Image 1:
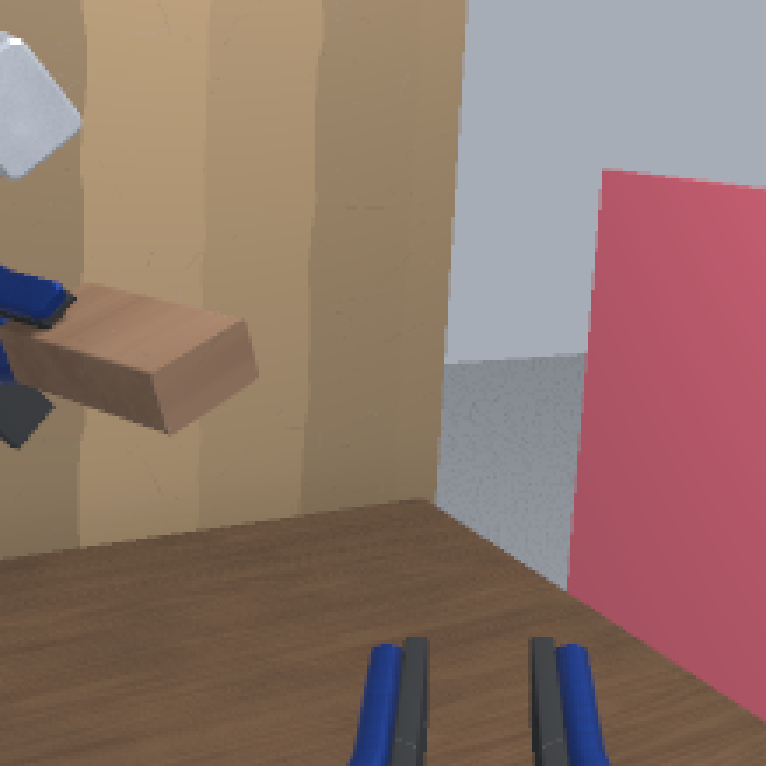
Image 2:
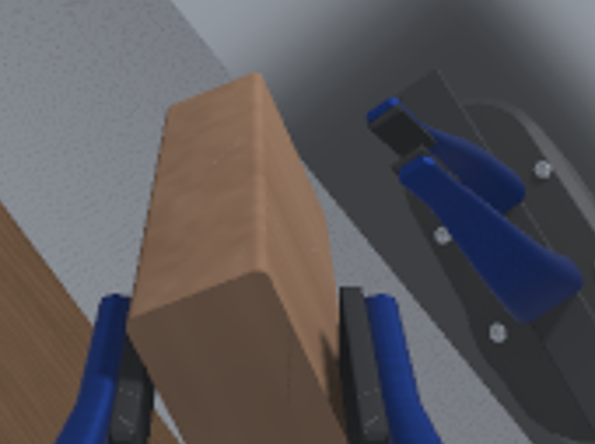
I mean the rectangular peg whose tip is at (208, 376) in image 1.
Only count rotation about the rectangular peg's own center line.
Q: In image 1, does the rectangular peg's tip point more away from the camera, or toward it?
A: Toward
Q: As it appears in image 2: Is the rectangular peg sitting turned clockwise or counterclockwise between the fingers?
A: Counterclockwise
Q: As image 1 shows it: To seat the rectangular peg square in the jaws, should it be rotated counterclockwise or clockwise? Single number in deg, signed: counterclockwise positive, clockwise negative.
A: 23
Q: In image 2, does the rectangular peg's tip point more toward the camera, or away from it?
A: Away
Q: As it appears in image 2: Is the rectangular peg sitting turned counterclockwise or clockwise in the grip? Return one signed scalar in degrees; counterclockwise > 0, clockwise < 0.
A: 23
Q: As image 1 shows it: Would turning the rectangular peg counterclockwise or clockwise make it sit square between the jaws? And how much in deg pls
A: Counterclockwise, 23°
